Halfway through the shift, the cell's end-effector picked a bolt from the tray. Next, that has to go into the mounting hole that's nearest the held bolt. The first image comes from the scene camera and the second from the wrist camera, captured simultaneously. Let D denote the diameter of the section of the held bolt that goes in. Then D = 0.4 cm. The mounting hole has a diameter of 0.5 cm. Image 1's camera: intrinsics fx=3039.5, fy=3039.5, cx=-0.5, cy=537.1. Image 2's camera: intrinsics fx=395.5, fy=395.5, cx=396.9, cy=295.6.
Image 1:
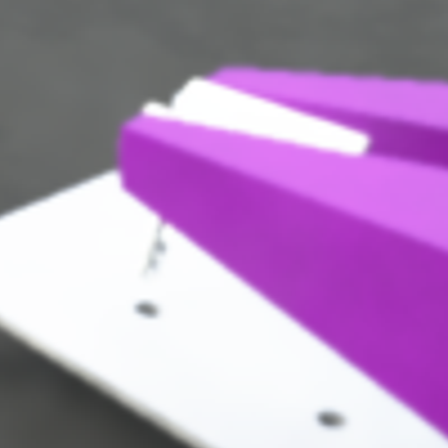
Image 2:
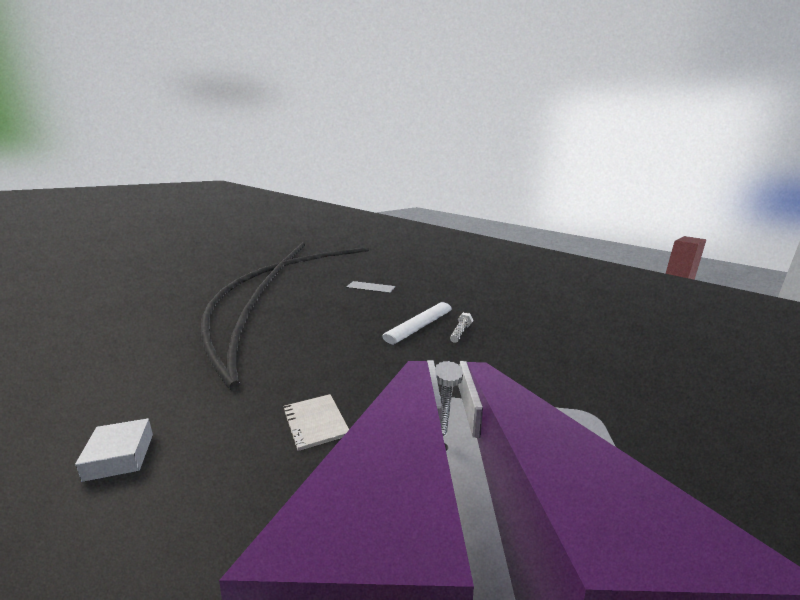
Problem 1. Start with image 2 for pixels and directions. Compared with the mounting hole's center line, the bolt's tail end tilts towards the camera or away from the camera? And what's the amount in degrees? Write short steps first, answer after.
Lower end at (441, 432)
30 mm back along its center line: (448, 372)
If it were straight, that would be at (446, 362)
The difference has a component of 8.5 px towards the camera
At about 1.54 px/mm, that's 8.5 / 1.54 = 5.5 mm
Its tail end leans asin(5.5 / 30) = 11° that way, so its lower end points away from the camera
Answer: towards, 11°

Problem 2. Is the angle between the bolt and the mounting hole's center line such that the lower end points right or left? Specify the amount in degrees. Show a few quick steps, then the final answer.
Lower end at (441, 432)
30 mm back along its center line: (448, 372)
If it were straight, that would be at (446, 362)
The difference has a component of 2.5 px right
At about 2.97 px/mm, that's 2.5 / 2.97 = 0.8 mm
Its tail end leans asin(0.8 / 30) = 2° that way, so its lower end points left
Answer: left, 2°

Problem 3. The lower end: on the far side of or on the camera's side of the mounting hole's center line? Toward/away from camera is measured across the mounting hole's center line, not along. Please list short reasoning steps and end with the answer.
Image 2: lower end at (441, 432), mounting hole at (441, 446)
Image 1: lower end at (144, 274), mounting hole at (148, 309)
Let g be the gap along the axis, d the offset away from image 2's camera, and s the offset to the right in image 2
s ≈ -0.3 mm
In image 2 it looks 5.1 mm out along the axis: 0.75 g + 0.67 d = 5.1
In image 1 it looks -1.4 mm across the axis (right is positive): -0.79 d + 0.61 s = -1.4
Solving: g = 5.4 mm, d = 1.5 mm
Answer: far side

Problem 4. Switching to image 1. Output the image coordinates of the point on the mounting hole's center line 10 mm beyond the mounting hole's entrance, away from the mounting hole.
(157, 252)

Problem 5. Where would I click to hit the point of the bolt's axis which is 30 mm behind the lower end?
(205, 115)

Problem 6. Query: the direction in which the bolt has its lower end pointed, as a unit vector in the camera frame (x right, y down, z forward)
[-0.26, 0.71, 0.65]

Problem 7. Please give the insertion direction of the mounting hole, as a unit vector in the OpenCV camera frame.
[-0.12, 0.80, 0.58]

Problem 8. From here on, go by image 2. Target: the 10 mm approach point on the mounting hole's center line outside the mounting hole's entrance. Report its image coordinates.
(443, 425)

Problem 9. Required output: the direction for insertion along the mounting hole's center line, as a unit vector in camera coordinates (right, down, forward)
[-0.02, 0.93, 0.36]

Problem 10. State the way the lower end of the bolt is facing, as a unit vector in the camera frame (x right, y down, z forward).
[-0.02, 0.85, 0.53]

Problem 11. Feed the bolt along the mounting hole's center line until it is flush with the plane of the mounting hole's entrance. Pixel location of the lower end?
(441, 443)

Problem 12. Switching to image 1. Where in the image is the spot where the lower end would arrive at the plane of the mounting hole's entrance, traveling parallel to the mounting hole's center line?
(139, 305)
